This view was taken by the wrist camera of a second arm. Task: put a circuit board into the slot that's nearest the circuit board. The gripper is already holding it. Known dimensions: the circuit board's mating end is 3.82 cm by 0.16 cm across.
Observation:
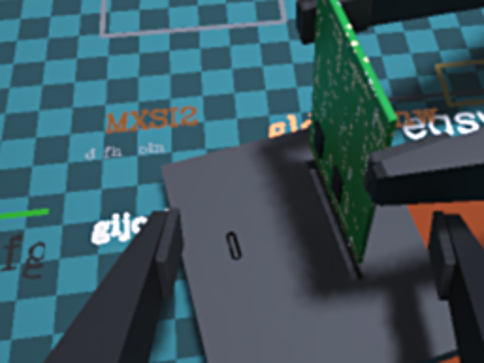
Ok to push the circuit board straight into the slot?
Yes. It's lined up and straight, so slide it straight in.
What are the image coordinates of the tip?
[334, 201]
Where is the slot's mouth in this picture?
[333, 216]
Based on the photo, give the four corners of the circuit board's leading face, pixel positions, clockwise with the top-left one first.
[309, 146], [314, 145], [362, 263], [356, 265]
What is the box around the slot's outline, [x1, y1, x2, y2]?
[306, 158, 363, 280]
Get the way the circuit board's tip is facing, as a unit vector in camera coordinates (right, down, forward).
[-0.03, 0.58, 0.82]
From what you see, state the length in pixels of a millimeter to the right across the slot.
3.5
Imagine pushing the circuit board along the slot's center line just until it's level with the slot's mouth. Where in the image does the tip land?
[332, 215]
